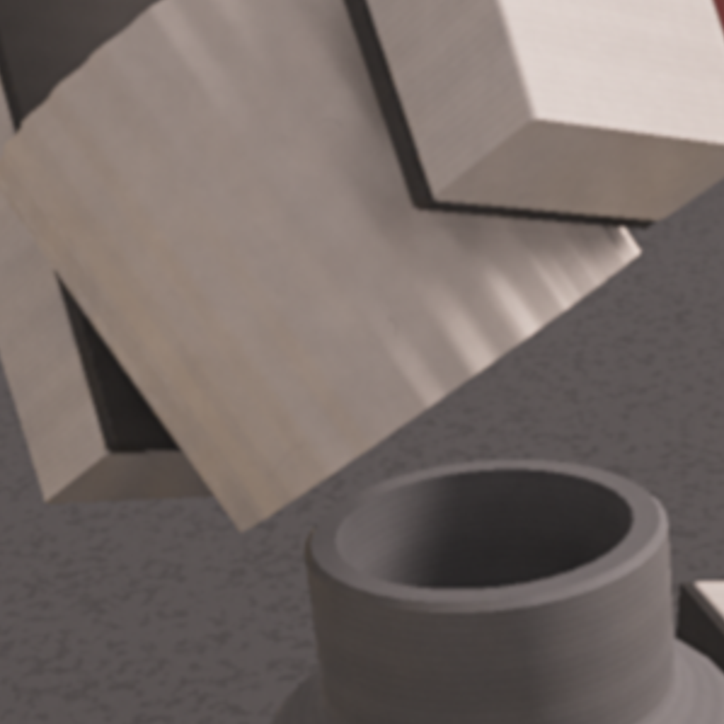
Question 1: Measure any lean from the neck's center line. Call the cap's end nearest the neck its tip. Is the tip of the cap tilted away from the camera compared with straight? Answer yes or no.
no
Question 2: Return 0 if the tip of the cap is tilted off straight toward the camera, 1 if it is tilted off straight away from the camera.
0
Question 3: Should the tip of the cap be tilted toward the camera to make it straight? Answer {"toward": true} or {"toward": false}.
{"toward": false}
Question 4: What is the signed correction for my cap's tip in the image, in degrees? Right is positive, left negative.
-30°
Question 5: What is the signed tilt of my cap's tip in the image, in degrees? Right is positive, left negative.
30°
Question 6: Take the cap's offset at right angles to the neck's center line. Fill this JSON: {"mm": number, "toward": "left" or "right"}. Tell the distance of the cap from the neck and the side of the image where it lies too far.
{"mm": 1.9, "toward": "left"}
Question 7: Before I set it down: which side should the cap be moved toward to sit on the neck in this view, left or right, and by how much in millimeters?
Right, 1.9 millimeters
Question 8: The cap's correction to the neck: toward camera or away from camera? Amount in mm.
Away from camera, 4.0 mm.
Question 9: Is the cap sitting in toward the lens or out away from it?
in
